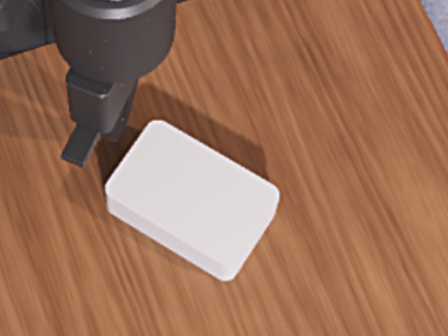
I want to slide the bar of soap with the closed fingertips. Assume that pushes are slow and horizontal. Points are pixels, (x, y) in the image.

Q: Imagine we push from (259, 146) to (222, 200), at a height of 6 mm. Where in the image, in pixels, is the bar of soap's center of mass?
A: (191, 199)

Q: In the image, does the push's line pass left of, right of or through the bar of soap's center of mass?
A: Right of it

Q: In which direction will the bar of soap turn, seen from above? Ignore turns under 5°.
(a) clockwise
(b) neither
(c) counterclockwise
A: a
